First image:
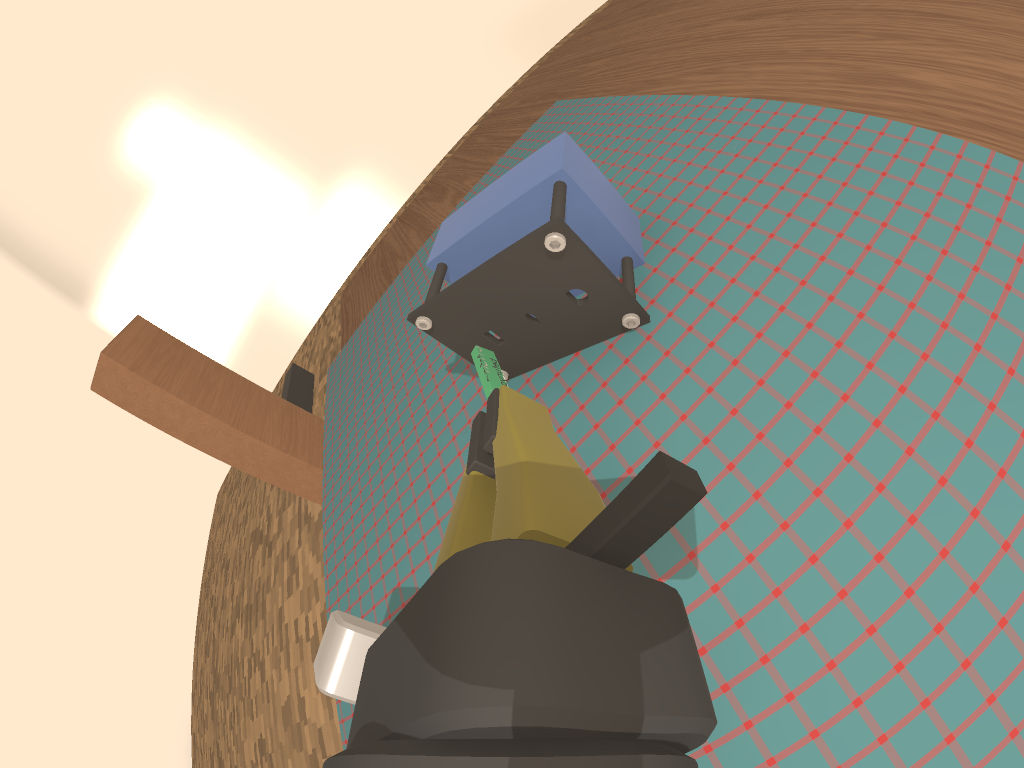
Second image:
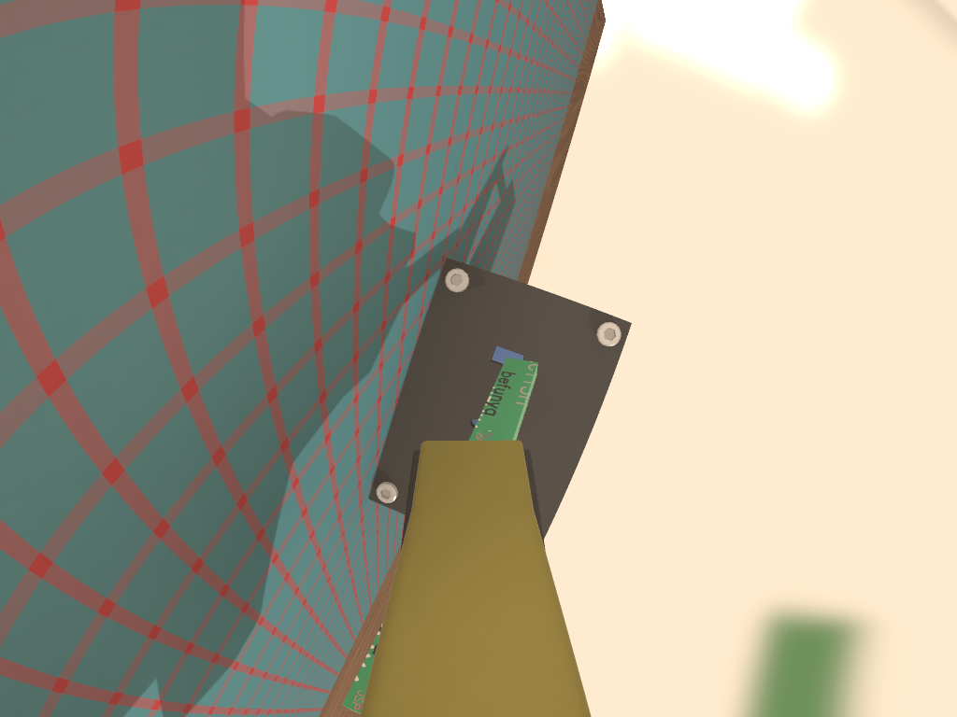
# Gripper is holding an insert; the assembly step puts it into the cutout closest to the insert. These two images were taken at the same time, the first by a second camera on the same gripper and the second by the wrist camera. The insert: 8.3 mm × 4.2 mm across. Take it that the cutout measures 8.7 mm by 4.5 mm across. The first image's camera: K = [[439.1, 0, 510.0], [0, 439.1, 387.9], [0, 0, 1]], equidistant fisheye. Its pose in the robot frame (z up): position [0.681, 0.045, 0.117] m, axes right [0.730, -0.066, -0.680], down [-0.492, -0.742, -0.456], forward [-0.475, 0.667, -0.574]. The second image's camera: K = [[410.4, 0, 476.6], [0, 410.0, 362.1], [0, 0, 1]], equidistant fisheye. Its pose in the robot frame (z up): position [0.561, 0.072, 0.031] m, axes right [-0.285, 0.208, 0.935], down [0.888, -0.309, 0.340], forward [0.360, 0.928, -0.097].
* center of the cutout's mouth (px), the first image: (494, 338)
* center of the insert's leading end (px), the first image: (482, 352)
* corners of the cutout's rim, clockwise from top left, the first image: (482, 335), (490, 331), (505, 341), (497, 345)
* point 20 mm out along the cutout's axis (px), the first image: (486, 378)
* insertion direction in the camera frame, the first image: [0.13, -0.84, 0.52]
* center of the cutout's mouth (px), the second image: (507, 358)
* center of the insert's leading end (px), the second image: (521, 366)
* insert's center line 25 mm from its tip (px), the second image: (497, 428)
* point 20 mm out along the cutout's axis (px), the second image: (502, 362)
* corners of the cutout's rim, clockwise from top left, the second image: (495, 345), (524, 355), (518, 370), (490, 360)
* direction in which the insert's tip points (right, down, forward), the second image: [0.29, -0.52, 0.80]
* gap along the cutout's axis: 10.3 mm
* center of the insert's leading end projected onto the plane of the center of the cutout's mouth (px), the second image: (522, 363)
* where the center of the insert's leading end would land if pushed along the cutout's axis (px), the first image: (486, 332)
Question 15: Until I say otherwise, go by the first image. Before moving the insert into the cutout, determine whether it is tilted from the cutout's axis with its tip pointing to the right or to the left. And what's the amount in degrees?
left, 18°
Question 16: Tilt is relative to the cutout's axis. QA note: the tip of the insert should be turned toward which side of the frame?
Right
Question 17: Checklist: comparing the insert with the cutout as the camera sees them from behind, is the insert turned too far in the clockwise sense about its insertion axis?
No
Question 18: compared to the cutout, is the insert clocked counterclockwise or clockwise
counterclockwise
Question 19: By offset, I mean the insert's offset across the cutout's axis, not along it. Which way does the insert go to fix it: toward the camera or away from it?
Away from the camera, 2.9 mm.
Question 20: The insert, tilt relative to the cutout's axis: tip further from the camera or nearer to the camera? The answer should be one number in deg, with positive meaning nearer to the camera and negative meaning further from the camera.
-24
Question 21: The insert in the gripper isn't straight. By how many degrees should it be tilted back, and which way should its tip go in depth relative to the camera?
24°, tip toward the camera
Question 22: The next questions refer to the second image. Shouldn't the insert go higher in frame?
Yes
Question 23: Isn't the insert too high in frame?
No
